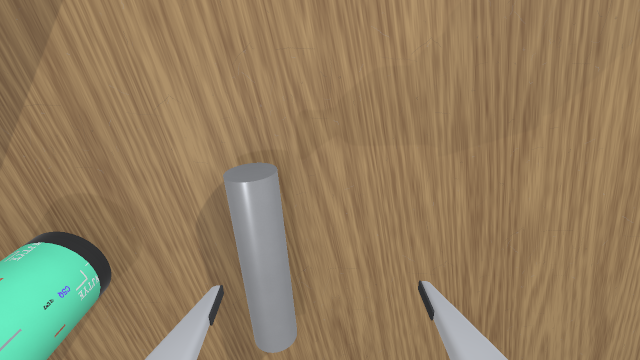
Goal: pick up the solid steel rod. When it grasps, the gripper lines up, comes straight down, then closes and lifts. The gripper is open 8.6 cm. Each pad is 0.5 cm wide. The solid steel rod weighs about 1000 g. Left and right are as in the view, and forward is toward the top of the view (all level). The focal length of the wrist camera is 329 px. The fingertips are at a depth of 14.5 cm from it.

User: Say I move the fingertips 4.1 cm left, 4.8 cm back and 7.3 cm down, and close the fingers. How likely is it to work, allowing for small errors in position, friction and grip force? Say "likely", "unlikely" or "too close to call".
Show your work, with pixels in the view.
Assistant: Open fingertips: [200, 272] and [322, 269]
Their height above the table: 2.8 cm
Way in: clear.
The fingers overlap it by 0.7 cm from their tips.
They meet a corner or a slope.
That's too steep for friction to hold.
Answer: unlikely
